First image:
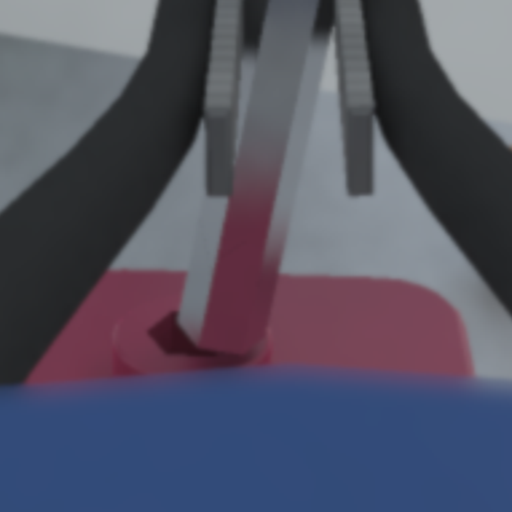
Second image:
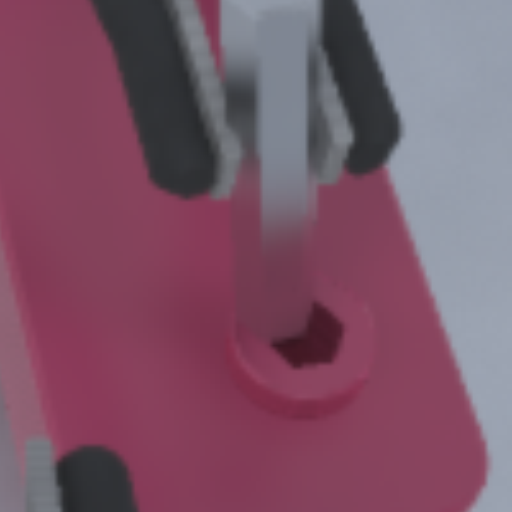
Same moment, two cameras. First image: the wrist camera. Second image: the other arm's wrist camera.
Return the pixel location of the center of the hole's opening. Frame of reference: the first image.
(192, 333)
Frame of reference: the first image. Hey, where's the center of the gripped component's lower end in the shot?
(220, 334)
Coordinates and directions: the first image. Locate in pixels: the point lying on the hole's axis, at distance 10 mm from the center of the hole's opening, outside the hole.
(194, 244)
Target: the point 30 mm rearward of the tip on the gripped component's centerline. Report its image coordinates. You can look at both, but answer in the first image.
(278, 58)
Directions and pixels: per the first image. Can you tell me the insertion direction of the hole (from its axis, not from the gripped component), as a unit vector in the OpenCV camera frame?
[-0.03, 0.97, 0.26]
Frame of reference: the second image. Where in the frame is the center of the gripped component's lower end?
(275, 311)
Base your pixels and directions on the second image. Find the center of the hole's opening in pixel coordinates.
(304, 332)
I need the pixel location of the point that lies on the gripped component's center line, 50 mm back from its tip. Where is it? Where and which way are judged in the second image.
(271, 49)
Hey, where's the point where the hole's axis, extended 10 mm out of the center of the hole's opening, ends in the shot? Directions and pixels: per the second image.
(319, 287)
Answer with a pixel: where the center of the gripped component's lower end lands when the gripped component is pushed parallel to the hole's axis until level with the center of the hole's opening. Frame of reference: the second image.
(273, 317)
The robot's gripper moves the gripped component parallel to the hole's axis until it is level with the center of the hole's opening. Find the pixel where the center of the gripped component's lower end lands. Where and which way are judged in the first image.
(220, 347)
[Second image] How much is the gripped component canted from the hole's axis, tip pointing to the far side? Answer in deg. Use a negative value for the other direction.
5
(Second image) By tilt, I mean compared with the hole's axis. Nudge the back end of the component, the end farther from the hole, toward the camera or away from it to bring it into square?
Away from it
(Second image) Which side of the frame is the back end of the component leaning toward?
Left
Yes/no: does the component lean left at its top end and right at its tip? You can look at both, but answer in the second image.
yes
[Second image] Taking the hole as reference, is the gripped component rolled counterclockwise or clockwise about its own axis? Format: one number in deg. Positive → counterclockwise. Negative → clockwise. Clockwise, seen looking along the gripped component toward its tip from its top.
0
